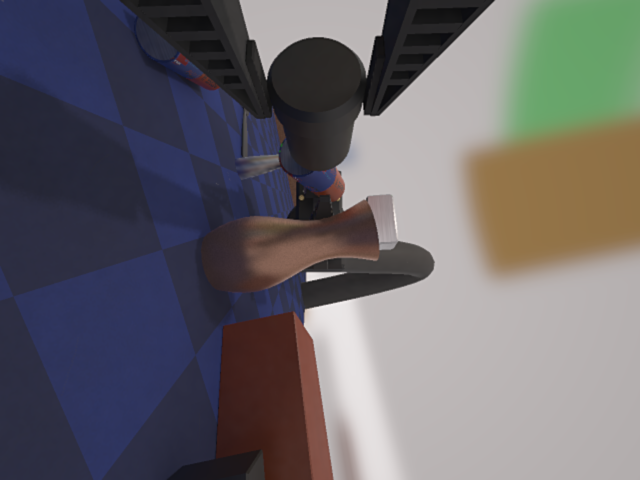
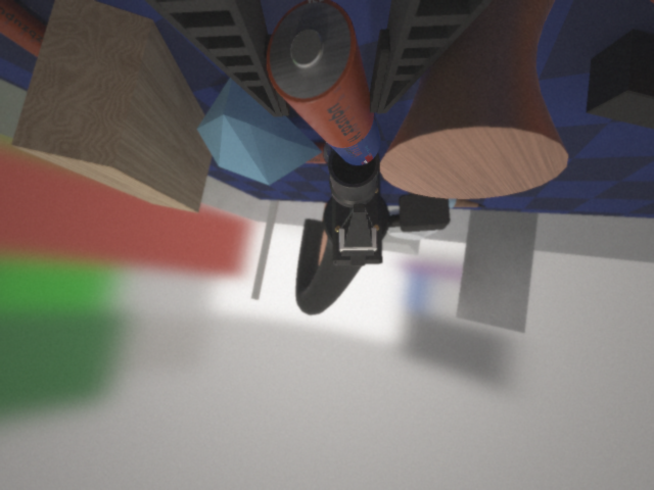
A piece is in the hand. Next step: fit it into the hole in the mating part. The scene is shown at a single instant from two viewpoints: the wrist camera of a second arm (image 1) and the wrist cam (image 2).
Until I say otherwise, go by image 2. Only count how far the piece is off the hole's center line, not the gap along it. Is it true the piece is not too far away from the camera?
No

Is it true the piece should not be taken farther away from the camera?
Yes

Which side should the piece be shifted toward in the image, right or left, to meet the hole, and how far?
Left, 2 mm

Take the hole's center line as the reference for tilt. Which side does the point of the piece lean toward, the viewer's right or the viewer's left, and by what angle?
The viewer's right, 10°

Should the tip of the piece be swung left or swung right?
It should be swung left.

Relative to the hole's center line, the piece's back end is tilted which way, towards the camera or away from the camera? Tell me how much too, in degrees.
13 deg towards

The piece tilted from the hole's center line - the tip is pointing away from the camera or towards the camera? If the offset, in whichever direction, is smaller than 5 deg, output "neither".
away
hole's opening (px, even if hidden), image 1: (319, 143)
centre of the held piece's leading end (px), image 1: (300, 153)
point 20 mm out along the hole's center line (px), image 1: (320, 166)
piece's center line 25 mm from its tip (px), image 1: (314, 169)
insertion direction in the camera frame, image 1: [-0.02, -0.20, -0.98]
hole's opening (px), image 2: (353, 162)
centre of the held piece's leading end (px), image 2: (359, 143)
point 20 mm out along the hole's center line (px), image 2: (353, 141)
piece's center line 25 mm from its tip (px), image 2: (349, 125)
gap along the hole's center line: 0.003 m
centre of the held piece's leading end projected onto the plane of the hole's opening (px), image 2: (359, 146)
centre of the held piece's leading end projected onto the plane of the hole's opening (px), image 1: (299, 149)
